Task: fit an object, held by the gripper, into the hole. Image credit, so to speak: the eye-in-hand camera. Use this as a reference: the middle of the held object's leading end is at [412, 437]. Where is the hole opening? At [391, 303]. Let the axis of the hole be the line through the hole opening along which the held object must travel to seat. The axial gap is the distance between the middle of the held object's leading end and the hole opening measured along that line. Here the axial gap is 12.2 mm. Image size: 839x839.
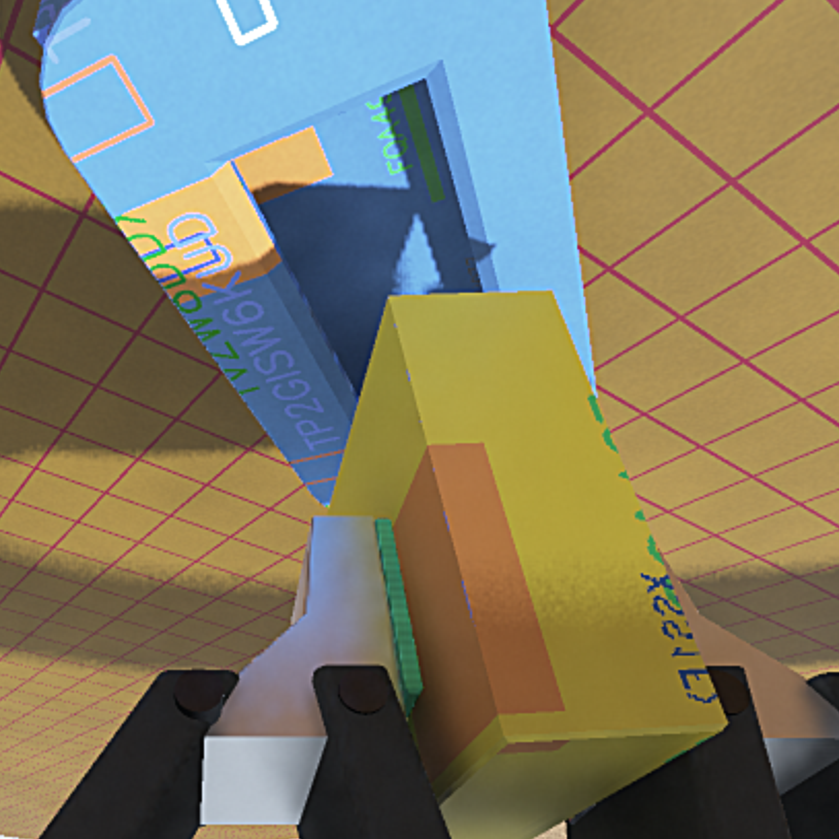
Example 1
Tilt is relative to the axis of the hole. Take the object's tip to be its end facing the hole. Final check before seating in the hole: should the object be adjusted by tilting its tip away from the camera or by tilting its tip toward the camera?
It should be adjusted by tilting its tip 2.8° toward the camera.
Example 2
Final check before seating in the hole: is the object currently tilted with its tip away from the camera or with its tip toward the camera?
It is tilted with its tip 2.8° away from the camera.
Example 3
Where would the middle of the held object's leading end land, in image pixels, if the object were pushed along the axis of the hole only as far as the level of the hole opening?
[409, 366]
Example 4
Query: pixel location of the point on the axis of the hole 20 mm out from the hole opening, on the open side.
[394, 432]
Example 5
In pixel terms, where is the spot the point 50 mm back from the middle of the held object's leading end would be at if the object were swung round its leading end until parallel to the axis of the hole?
[425, 813]
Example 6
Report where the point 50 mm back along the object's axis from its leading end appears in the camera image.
[505, 805]
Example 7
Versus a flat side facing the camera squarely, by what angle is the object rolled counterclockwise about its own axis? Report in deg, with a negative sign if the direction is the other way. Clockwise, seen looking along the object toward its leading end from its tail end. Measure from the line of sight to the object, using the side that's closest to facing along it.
-23.0
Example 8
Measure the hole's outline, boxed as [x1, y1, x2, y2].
[228, 86, 511, 433]
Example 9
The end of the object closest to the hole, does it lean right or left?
It leans left.
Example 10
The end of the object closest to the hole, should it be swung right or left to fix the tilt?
It should be swung right.
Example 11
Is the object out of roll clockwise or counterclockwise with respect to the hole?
Clockwise
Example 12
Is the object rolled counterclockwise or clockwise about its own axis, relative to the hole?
Clockwise
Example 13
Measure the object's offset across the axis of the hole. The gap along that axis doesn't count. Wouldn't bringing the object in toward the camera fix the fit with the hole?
Yes
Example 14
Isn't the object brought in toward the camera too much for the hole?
No
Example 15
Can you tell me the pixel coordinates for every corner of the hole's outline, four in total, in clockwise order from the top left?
[228, 170], [426, 86], [511, 401], [370, 433]
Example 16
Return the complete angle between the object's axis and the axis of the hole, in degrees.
9.8 deg
